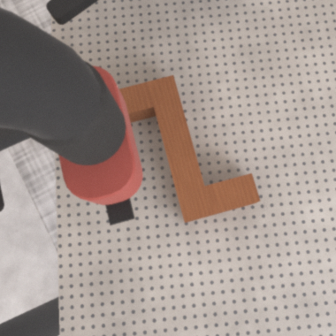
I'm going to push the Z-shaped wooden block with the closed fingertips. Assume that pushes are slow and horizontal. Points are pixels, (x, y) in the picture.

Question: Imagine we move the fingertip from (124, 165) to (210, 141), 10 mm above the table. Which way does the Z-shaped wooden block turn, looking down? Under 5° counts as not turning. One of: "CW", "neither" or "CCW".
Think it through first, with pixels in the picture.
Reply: In the picture, it goes mostly right.
The center of mass is at (179, 148).
The push's line passes through the center of mass.
Pushing right, through the center of mass, slides it with almost no turn.
Answer: neither
